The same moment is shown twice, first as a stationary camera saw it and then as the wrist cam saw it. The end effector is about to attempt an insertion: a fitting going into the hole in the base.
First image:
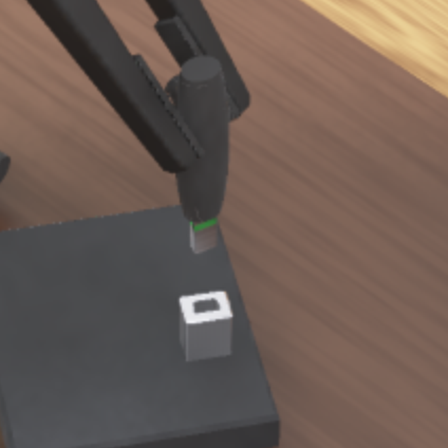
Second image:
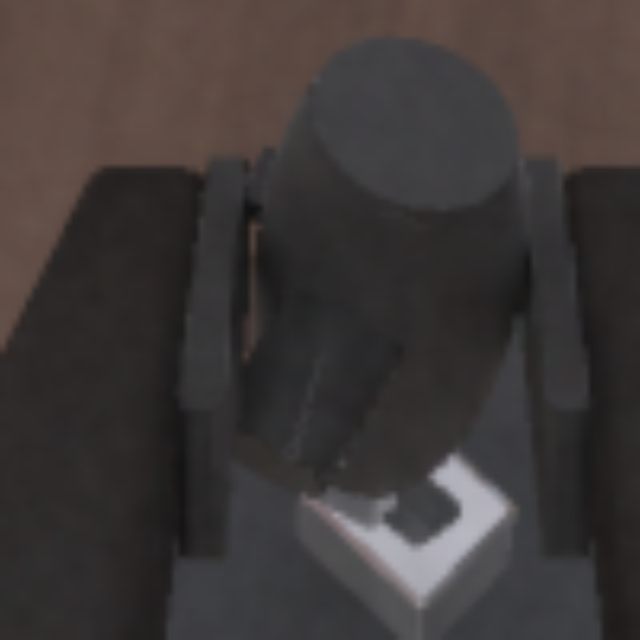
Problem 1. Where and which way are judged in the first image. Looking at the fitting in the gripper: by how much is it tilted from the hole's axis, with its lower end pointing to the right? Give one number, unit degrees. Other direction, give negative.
1
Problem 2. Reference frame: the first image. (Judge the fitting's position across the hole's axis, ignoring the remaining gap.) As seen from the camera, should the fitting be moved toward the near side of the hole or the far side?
near
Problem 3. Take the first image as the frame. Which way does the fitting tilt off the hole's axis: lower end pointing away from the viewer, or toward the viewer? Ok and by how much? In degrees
Away, 3 degrees
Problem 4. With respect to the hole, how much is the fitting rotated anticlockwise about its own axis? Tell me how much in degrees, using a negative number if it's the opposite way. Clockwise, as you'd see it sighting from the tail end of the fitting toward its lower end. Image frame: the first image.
15
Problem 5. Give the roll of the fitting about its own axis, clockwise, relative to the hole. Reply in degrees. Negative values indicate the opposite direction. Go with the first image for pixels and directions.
-15
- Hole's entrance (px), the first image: (206, 305)
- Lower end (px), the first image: (203, 245)
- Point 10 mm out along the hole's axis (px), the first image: (206, 268)
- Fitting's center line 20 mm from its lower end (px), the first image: (202, 170)
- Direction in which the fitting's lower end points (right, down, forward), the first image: [-0.03, 0.59, 0.80]
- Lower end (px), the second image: (347, 487)
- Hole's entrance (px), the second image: (404, 496)
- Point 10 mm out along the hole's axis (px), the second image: (405, 441)
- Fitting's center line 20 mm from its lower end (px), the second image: (372, 353)
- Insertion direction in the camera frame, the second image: [0.00, 0.43, 0.90]
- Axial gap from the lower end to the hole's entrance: 12 mm
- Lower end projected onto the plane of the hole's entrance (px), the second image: (349, 550)
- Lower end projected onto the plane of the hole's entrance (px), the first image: (202, 291)
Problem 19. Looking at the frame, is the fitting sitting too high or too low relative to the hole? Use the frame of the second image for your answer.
Too low
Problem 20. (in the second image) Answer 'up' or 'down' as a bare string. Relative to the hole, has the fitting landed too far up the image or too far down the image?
down
